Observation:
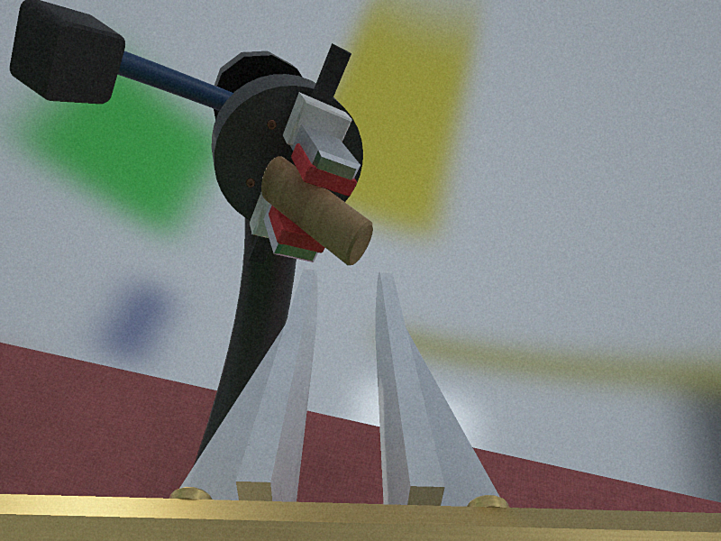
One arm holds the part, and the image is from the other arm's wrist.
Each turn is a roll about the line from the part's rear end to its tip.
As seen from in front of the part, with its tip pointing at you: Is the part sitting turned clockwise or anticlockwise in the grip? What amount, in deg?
Anticlockwise, 16.2°

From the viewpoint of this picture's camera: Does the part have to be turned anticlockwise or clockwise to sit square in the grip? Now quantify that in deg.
Clockwise, 16.2°
